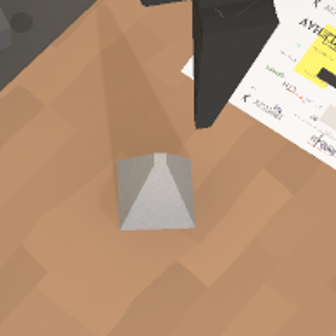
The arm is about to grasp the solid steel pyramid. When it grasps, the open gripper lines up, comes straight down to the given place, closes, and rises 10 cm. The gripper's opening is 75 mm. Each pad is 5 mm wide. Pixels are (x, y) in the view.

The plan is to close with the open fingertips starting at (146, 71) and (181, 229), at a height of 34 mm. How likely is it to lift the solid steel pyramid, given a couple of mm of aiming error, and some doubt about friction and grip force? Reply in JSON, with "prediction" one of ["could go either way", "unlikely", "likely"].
{"prediction": "likely"}
